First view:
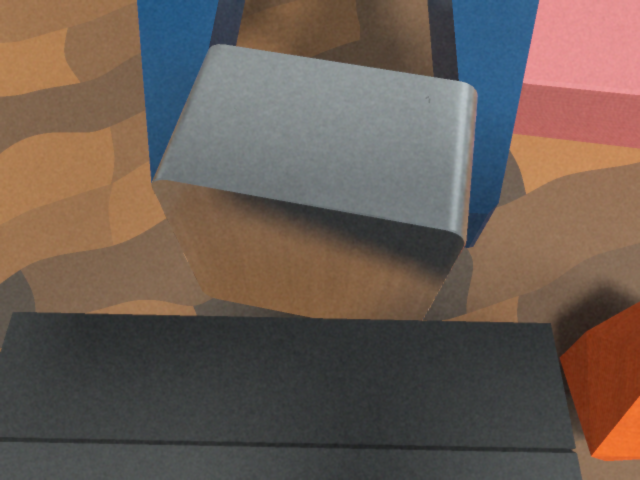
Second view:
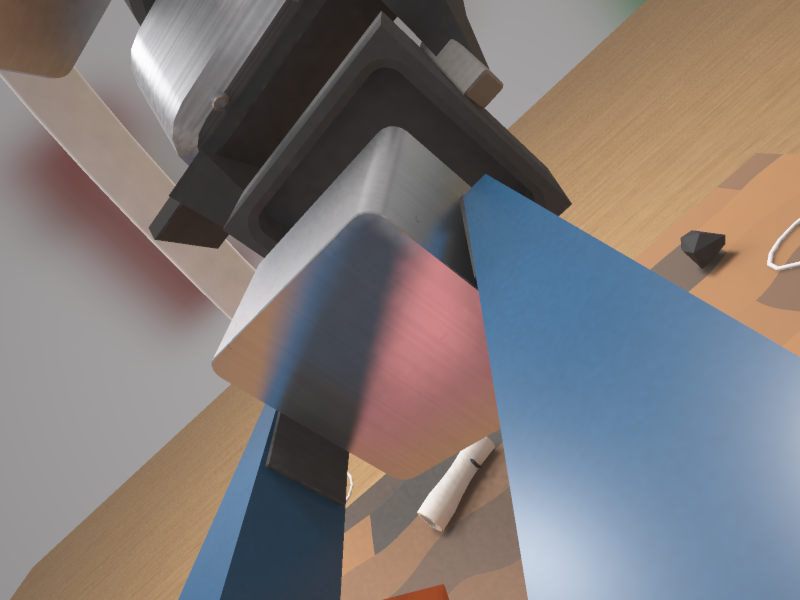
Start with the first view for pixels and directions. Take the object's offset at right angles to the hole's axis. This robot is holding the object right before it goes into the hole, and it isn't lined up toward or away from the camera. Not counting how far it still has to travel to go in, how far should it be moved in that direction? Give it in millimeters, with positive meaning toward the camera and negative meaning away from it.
+3 mm
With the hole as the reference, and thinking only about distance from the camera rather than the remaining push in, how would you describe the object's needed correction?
Closer to the camera
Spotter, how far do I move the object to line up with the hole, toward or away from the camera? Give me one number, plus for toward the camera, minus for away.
+3 mm
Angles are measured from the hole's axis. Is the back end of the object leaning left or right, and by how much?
Right, 10.5°
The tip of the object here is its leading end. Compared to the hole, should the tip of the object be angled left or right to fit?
Right.
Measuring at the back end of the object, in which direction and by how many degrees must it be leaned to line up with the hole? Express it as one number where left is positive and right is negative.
+10.5°
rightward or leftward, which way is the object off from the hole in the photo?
rightward
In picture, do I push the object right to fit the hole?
No
